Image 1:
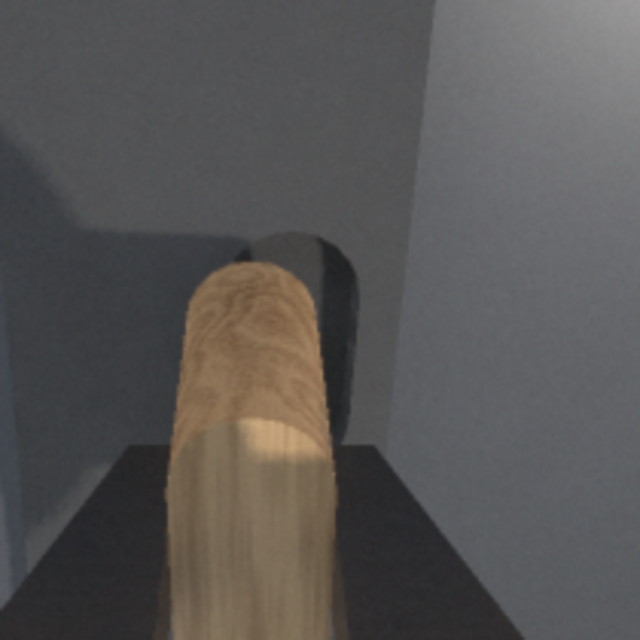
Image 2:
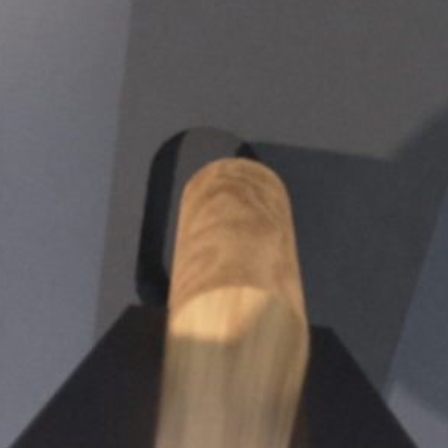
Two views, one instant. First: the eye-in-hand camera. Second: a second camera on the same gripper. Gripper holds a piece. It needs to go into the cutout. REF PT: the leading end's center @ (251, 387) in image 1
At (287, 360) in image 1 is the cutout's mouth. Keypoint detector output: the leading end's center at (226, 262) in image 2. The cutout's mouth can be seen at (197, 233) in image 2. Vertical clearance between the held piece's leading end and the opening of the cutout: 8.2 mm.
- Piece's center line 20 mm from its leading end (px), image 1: (251, 470)
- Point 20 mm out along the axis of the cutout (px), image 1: (292, 435)
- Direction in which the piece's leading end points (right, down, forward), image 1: [0.00, -0.52, 0.85]
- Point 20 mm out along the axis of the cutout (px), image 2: (193, 295)
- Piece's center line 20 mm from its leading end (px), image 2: (226, 331)
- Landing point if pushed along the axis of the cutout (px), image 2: (226, 238)
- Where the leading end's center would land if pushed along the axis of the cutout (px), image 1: (251, 358)
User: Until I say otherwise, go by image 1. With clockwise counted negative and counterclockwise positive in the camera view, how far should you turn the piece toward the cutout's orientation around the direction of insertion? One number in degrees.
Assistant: -2°
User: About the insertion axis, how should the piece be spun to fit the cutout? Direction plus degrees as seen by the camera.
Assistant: CW 2°
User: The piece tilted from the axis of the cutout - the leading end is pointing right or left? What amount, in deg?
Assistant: 0°
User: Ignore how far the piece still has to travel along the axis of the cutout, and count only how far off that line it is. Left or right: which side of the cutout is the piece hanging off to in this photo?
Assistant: left
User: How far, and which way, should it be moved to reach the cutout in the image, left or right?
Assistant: 4.7 mm right
